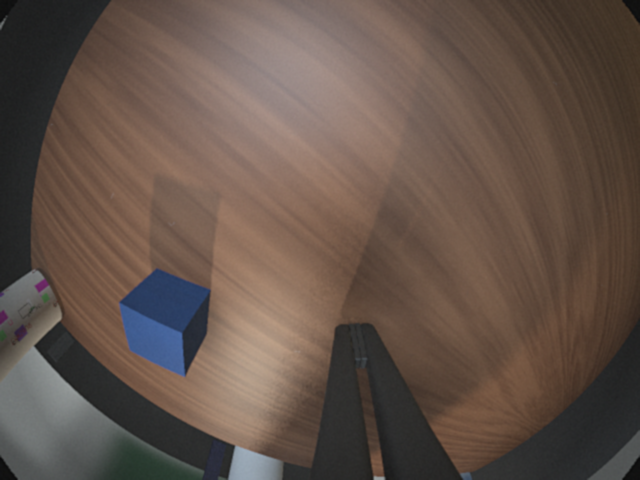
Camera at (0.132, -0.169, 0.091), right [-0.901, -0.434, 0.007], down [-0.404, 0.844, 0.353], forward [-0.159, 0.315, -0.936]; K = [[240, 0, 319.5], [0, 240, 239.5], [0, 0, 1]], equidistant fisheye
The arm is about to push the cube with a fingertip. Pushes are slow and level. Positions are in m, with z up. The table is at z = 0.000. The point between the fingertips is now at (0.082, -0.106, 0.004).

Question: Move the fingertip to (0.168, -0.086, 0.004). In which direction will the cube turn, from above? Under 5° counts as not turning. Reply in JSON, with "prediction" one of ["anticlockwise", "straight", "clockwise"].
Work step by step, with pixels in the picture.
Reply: The push goes from (354, 327) to (178, 289).
In the picture, it goes mostly left.
The center of mass is at (167, 321). Projected to the push's height, it's at (178, 307).
The push's line passes above the center of mass.
Pushing left, above the center of mass, turns it counterclockwise.
Answer: {"prediction": "anticlockwise"}
